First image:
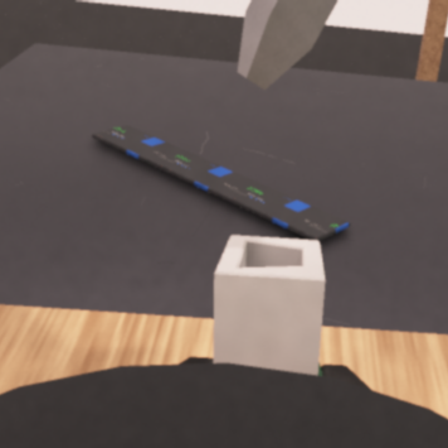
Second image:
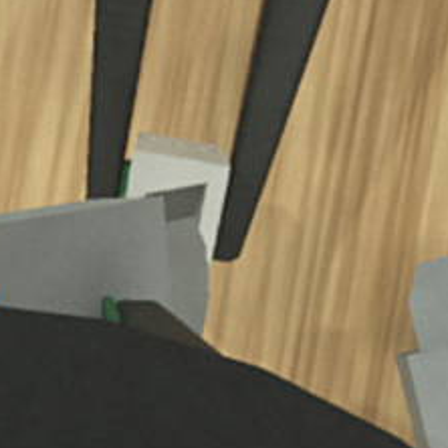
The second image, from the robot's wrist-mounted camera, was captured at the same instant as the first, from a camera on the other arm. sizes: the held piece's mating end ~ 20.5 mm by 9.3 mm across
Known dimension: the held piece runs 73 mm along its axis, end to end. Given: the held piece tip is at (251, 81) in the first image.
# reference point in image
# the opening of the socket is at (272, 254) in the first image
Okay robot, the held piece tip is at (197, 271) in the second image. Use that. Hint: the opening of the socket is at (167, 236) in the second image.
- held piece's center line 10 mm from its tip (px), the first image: (280, 27)
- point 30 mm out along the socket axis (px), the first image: (280, 87)
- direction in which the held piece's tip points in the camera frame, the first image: [-0.52, 0.80, 0.30]
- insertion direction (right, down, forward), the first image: [-0.07, 0.92, 0.39]
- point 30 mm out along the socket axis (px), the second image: (167, 268)
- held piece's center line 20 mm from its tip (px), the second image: (142, 288)
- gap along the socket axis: 30.6 mm
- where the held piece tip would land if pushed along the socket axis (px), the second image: (193, 238)
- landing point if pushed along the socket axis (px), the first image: (246, 253)

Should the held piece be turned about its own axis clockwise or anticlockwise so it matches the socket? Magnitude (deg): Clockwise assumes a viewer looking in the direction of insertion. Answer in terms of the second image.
16 deg clockwise

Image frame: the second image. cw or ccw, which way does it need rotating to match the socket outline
cw

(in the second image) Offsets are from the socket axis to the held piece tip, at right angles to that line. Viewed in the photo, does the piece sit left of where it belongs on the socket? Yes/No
No

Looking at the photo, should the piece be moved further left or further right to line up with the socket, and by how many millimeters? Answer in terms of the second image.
Further left, 5.2 mm

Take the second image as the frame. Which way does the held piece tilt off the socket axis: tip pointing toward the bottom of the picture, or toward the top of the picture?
down

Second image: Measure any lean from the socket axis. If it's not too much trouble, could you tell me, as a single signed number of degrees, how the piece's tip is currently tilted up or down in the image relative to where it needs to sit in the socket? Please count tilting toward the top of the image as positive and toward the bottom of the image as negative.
-3°

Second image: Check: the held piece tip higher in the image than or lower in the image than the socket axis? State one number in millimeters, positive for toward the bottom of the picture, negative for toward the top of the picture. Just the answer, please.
0.3

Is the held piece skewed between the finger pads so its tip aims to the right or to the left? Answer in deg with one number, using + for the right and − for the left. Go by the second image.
34

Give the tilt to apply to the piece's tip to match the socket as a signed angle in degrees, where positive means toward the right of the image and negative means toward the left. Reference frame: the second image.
-28°

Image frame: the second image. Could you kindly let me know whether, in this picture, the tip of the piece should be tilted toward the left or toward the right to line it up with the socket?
The tip should be tilted toward the left.
